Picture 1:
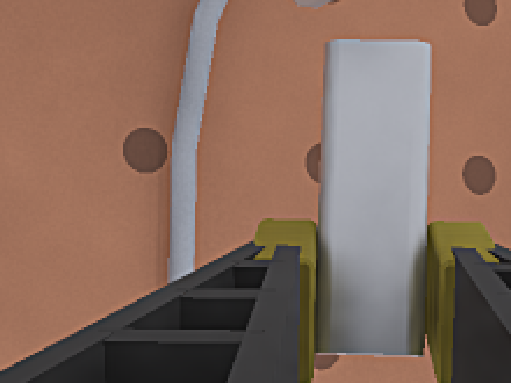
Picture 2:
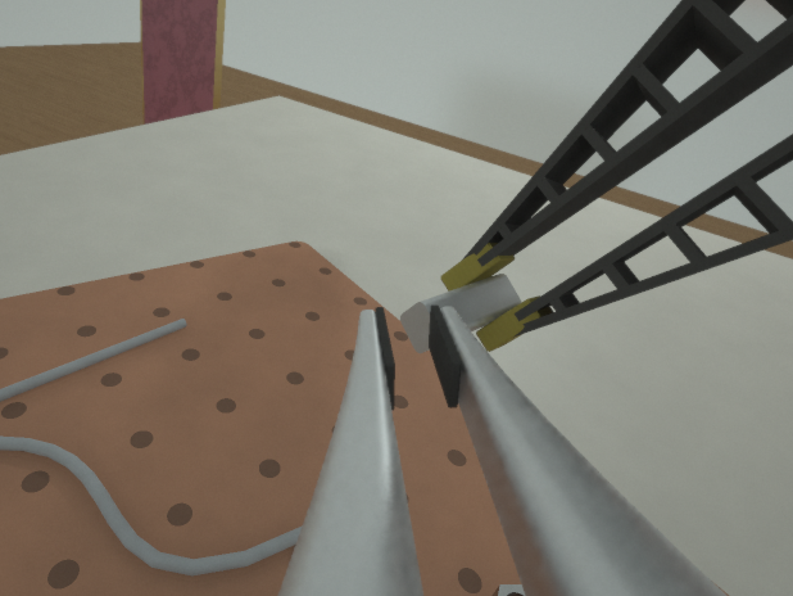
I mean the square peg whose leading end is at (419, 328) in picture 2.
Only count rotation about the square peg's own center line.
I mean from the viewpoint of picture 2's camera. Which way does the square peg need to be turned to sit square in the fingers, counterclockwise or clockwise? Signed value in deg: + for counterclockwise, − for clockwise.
5
